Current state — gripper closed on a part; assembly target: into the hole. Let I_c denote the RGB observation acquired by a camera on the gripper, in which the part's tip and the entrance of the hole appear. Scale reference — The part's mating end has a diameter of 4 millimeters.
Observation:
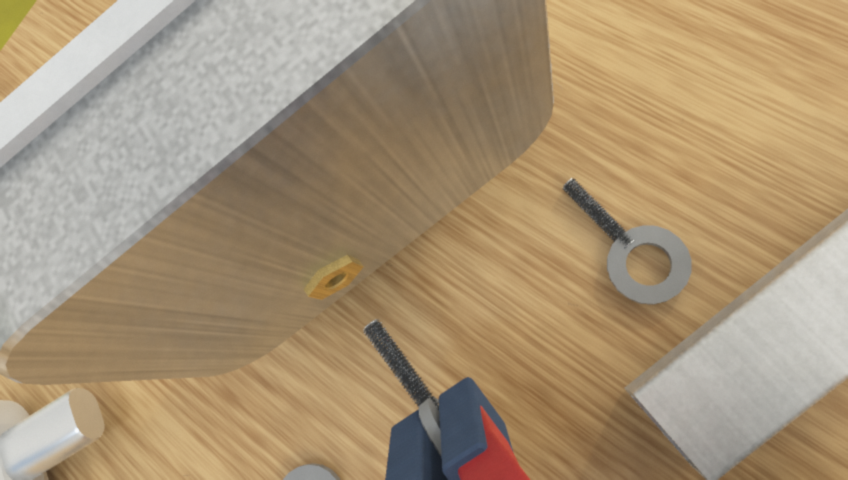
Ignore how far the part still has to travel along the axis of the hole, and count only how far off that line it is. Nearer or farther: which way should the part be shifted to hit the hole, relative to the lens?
Nearer

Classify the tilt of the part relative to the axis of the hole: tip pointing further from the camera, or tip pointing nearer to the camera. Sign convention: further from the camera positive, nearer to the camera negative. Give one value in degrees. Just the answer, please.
-1

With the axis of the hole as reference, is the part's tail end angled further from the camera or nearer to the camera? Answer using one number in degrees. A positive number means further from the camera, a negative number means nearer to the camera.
+1

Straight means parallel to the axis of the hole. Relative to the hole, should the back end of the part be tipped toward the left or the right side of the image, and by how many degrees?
Toward the left side, 2 degrees

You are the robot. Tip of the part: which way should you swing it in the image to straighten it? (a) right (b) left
a
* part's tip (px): (370, 324)
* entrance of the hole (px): (336, 281)
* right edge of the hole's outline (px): (347, 274)
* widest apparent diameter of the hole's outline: 25 px
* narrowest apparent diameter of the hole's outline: 8 px
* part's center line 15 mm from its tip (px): (417, 390)
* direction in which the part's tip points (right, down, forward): [-0.60, -0.75, 0.28]

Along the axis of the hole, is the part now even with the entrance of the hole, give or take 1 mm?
no
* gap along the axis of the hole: 10.0 mm
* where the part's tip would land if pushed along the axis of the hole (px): (343, 283)
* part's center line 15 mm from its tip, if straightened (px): (415, 391)
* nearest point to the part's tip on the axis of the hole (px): (364, 324)
